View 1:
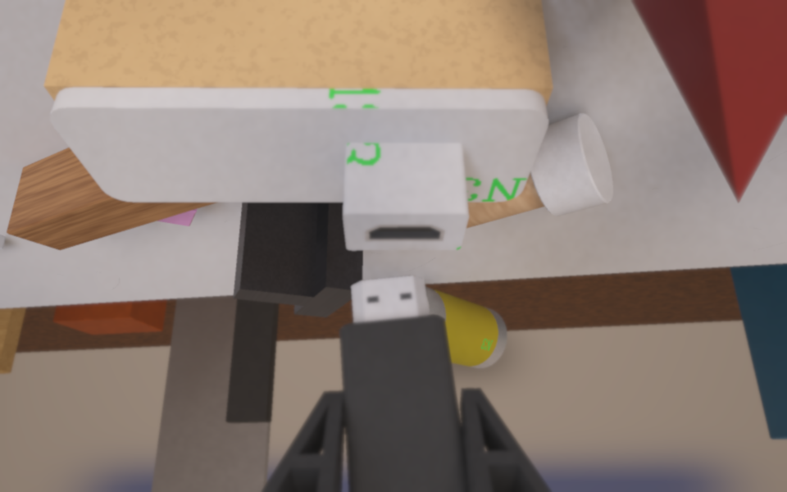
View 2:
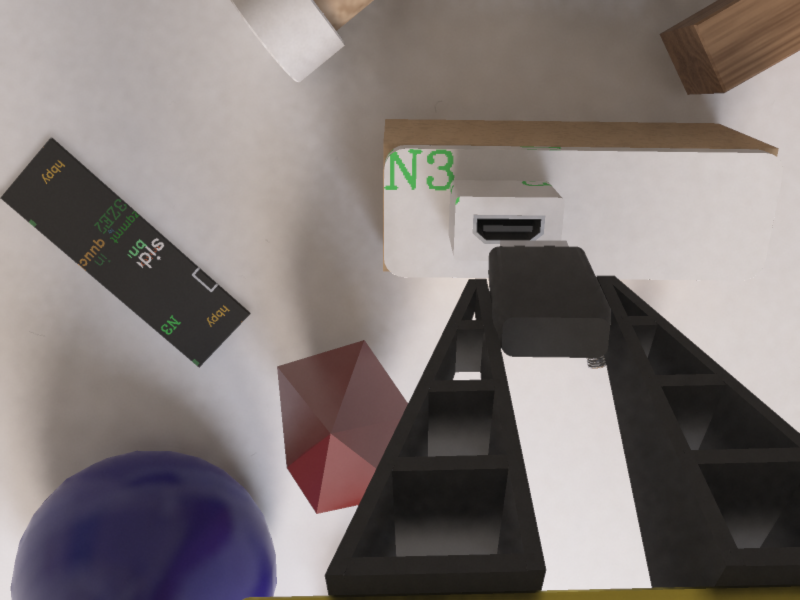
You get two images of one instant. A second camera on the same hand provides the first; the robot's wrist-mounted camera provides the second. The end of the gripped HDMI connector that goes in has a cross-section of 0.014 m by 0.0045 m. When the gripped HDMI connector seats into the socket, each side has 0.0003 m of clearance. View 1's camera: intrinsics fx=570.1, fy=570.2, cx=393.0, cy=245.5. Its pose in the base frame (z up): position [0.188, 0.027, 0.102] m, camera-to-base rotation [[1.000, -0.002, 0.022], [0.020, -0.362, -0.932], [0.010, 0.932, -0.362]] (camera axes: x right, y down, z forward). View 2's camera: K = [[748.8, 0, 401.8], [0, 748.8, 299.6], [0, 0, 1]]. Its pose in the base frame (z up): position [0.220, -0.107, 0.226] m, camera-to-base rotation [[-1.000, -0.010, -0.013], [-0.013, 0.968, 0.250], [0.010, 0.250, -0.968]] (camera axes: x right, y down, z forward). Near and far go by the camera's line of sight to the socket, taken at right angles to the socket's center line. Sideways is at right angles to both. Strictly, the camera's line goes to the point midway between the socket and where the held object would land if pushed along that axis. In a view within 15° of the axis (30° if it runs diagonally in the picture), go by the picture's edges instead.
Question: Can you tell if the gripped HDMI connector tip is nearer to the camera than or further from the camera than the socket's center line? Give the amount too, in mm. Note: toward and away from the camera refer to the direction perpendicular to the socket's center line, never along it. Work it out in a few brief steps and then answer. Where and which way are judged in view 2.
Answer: View 2: tip at (532, 250), socket at (508, 229)
View 1: tip at (387, 282), socket at (404, 233)
Let g be the gap along the axis, d the offset away from view 2's camera, and s the offset to the right in view 2
s ≈ 2.5 mm
In view 2 it looks 6.3 mm out along the axis: 0.31 g + 0.95 d - 0.02 s = 6.3
In view 1 it looks 9.4 mm out along the axis: 0.87 g - 0.44 d + 0.23 s = 9.4
Solving: g = 11.6 mm, d = 2.9 mm
=> Further, 2.9 mm

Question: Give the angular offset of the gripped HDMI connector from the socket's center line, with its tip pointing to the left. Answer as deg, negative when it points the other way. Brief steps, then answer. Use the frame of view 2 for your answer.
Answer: Tip at (532, 250)
30 mm back along its center line: (546, 303)
If it were straight, that would be at (561, 301)
The difference has a component of 14.2 px to the left
At about 5.74 px/mm, that's 14.2 / 5.74 = 2.5 mm
Its rear end leans asin(2.5 / 30) = 5° that way, so its tip points to the right
=> -5
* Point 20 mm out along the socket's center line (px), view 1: (407, 325)
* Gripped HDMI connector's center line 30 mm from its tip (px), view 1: (404, 443)
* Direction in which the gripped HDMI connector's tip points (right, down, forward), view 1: [-0.10, -0.87, 0.48]
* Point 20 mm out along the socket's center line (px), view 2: (522, 257)
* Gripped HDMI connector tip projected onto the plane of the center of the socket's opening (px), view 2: (523, 234)
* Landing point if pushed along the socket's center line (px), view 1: (387, 230)
